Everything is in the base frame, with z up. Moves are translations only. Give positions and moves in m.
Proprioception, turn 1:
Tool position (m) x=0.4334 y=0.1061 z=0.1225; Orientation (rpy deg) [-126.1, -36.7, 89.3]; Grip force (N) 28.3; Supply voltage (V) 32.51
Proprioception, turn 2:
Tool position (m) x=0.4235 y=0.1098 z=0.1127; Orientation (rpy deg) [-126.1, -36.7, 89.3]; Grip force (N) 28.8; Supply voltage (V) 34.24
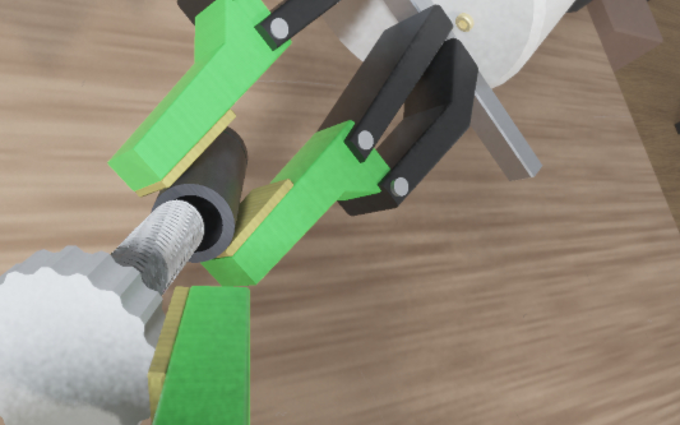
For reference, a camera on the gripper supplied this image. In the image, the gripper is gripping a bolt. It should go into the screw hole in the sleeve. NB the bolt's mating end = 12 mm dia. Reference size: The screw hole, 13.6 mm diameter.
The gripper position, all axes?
x=0.4235 y=0.1098 z=0.1127

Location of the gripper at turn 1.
x=0.4334 y=0.1061 z=0.1225
